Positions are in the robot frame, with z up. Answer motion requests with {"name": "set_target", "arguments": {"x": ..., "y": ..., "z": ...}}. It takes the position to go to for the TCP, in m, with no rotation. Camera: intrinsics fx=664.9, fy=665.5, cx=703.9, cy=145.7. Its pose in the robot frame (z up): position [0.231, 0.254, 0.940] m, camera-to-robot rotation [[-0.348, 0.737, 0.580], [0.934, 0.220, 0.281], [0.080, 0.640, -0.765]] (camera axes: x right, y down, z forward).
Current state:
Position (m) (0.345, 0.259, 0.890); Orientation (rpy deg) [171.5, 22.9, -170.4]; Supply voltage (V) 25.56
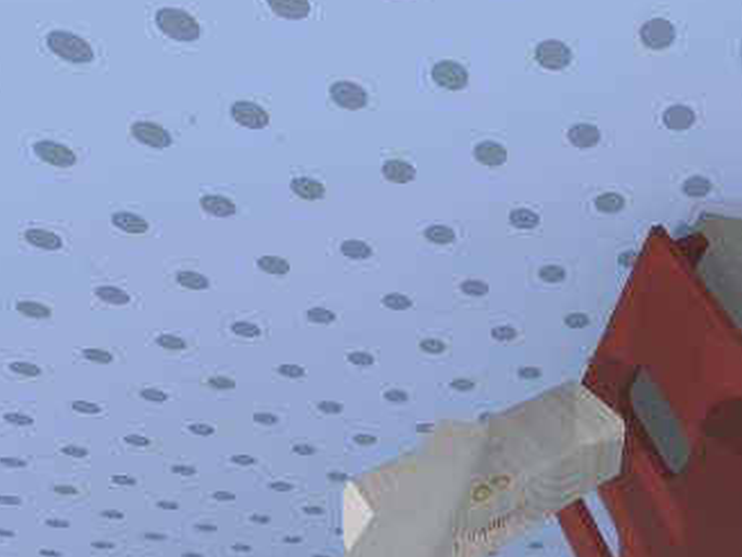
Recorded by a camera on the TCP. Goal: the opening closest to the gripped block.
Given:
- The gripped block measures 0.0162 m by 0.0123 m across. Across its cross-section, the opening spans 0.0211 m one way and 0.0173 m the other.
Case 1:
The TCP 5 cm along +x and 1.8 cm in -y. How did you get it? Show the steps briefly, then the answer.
Now at (0.345, 0.259, 0.890)
Move by (0.050, -0.018, 0.000)
x: 0.345 + 0.050 = 0.395
y: 0.259 - 0.018 = 0.241
z: 0.890 + 0.000 = 0.890
Answer: {"name": "set_target", "arguments": {"x": 0.395, "y": 0.241, "z": 0.890}}
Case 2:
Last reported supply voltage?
25.56 V
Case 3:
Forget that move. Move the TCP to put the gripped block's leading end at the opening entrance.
{"name": "set_target", "arguments": {"x": 0.351, "y": 0.271, "z": 0.885}}
